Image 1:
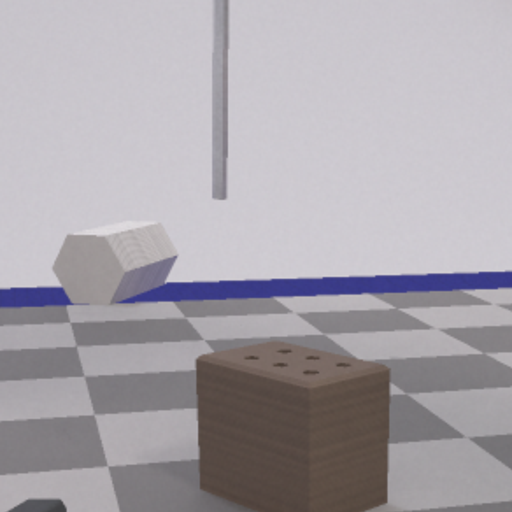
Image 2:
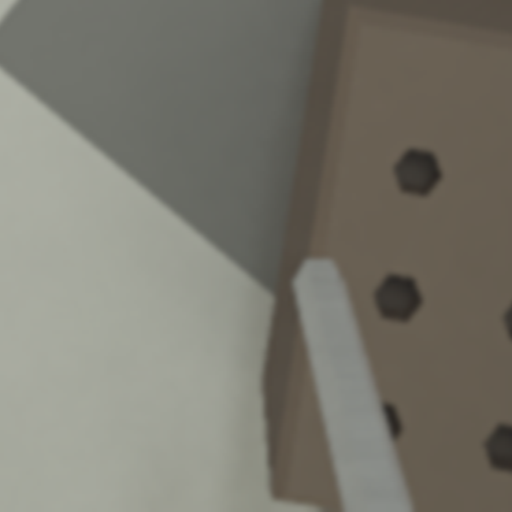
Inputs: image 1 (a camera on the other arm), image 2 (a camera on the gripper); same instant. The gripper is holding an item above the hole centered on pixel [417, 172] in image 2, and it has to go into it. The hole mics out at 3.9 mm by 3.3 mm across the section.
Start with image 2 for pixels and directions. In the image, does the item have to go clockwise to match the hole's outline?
Yes.

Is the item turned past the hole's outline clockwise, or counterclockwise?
counterclockwise
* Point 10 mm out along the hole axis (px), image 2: [429, 200]

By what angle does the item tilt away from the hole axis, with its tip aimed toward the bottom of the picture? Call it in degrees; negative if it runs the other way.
-1.1
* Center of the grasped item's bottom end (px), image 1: [219, 199]
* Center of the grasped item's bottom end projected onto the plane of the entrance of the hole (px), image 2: [297, 167]
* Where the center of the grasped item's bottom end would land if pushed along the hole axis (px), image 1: [223, 365]
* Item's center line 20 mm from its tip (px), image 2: [344, 381]
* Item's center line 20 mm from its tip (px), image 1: [220, 95]

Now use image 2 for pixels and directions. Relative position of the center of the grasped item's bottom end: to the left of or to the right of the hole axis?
Left

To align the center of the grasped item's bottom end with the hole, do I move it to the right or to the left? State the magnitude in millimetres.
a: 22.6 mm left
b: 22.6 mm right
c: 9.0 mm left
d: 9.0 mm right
d
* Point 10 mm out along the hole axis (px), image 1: [251, 313]
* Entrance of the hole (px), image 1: [251, 357]
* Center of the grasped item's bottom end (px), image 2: [318, 281]
